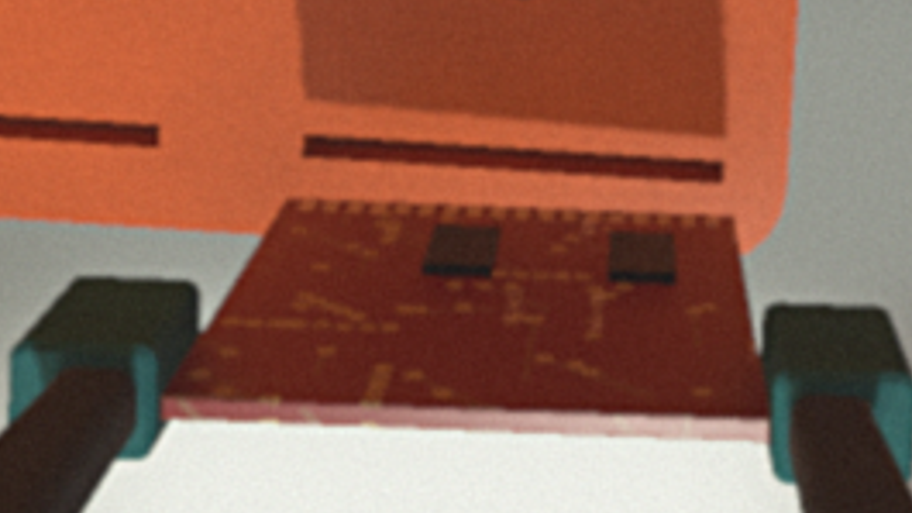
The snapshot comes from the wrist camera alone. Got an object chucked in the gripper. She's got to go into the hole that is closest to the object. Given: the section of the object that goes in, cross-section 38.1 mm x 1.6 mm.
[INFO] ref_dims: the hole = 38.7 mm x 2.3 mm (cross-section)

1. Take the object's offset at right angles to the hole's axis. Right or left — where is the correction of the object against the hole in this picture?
Left
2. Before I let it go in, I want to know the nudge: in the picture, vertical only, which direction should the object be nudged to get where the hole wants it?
Up
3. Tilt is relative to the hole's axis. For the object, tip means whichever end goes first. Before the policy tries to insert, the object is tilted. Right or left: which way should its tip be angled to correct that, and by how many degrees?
Right, 4 degrees
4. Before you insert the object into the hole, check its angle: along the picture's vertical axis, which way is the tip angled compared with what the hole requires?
Up
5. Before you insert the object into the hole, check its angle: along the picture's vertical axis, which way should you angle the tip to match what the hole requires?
Down
